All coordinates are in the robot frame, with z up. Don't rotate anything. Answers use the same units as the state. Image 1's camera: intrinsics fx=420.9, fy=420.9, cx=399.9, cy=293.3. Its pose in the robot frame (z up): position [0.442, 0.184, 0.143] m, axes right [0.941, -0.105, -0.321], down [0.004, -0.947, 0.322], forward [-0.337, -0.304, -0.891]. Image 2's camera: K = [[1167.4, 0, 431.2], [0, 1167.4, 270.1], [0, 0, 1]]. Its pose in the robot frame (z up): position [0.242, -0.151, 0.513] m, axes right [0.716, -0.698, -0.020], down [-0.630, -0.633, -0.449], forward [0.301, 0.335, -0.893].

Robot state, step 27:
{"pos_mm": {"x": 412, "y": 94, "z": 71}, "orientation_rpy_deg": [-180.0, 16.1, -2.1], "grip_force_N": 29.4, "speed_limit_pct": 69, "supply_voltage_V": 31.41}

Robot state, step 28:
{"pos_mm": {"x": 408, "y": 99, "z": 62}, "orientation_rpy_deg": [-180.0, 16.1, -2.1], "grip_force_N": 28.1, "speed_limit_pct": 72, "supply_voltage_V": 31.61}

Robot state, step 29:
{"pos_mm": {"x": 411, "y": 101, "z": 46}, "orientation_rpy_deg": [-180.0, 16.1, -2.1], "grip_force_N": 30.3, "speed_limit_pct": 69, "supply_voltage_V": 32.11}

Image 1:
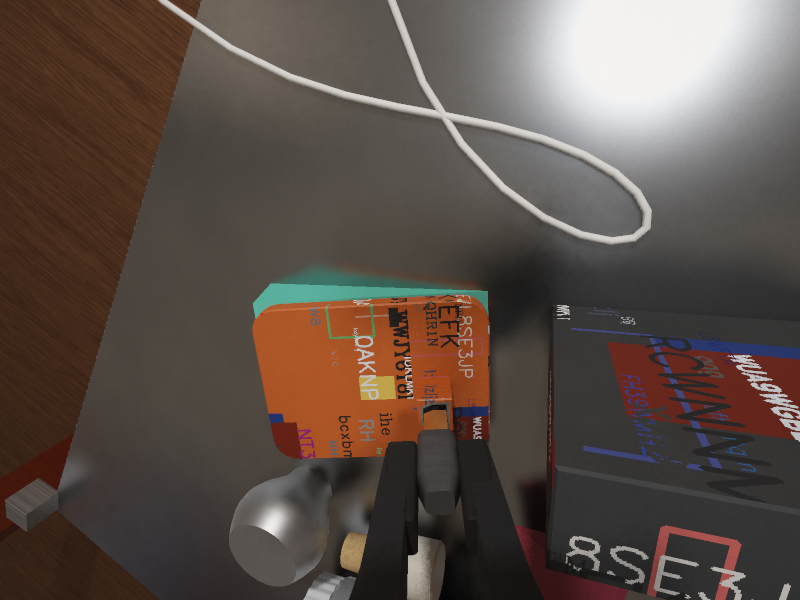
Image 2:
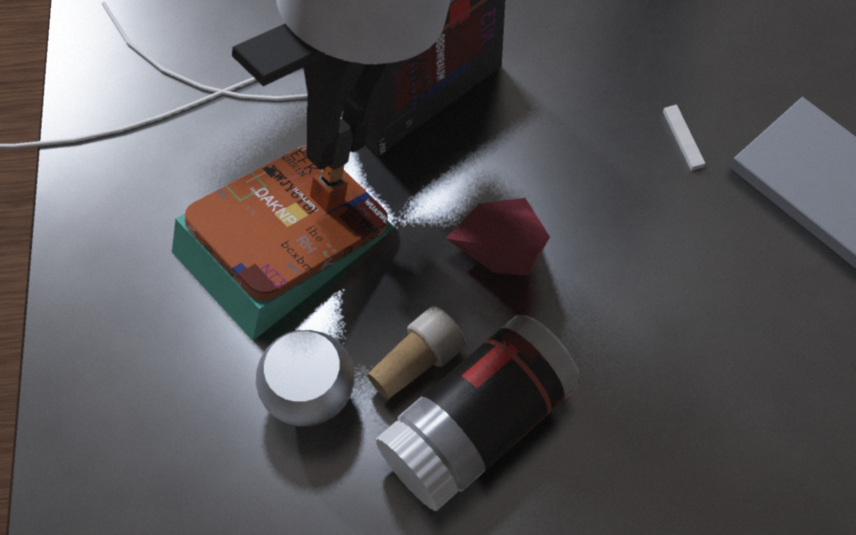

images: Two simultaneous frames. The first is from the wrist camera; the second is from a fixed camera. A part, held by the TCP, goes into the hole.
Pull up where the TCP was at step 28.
{"x": 408, "y": 99, "z": 62}
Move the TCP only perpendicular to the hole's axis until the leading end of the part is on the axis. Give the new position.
{"x": 411, "y": 101, "z": 46}
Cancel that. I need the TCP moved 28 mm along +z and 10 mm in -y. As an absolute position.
{"x": 411, "y": 91, "z": 74}
